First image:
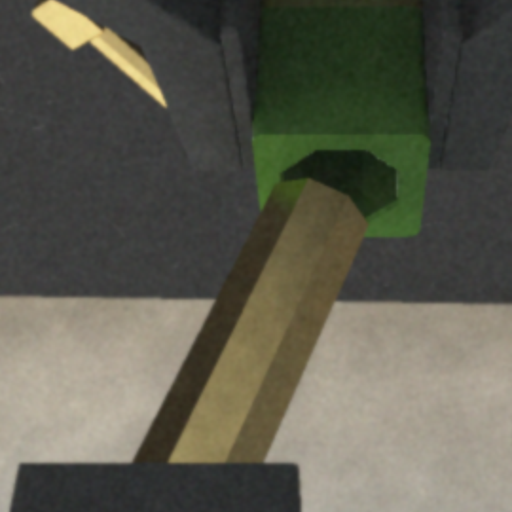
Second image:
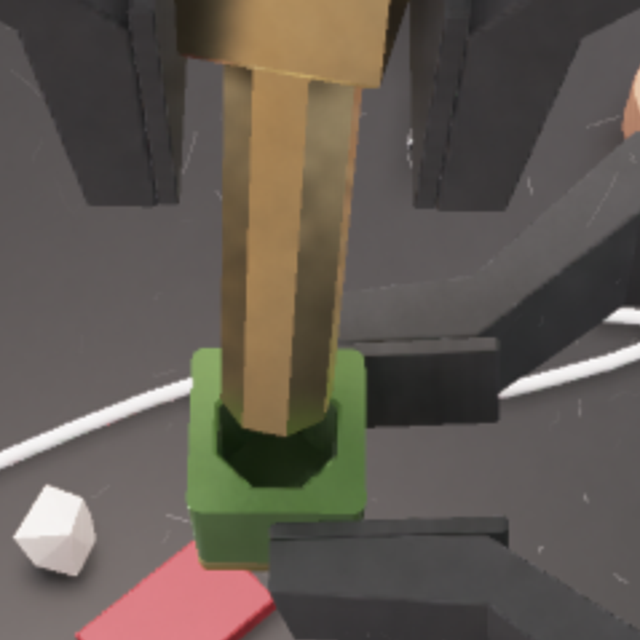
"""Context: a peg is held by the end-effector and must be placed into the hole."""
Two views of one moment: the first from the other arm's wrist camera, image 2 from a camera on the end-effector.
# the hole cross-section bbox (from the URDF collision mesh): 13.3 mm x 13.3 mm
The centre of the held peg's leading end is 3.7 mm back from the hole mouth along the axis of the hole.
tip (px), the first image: x=318, y=215
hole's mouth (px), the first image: x=341, y=189
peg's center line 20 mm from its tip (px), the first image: x=250, y=355
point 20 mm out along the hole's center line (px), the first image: x=341, y=338
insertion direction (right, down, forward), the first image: [0.00, -0.87, 0.49]
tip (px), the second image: x=276, y=393
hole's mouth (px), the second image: x=277, y=429
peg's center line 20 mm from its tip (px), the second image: x=284, y=256
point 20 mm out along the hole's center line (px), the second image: x=276, y=354
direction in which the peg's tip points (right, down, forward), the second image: [-0.04, 0.67, 0.74]
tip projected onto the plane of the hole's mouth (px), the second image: x=277, y=406
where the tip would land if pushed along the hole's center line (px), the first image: x=318, y=189
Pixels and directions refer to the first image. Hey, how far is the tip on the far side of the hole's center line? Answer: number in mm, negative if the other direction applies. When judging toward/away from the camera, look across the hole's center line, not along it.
0.1
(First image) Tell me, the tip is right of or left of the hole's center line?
left
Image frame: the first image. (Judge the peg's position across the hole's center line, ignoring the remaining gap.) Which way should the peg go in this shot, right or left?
It should go right.
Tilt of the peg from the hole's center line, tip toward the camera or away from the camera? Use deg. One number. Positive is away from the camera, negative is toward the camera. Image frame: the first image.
2
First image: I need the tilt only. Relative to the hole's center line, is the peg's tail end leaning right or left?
left
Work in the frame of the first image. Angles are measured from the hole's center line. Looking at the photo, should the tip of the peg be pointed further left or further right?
It should be pointed further left.
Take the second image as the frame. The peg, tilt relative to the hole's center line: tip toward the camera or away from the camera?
toward
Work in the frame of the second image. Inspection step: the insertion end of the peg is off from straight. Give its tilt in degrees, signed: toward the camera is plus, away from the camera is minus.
20°
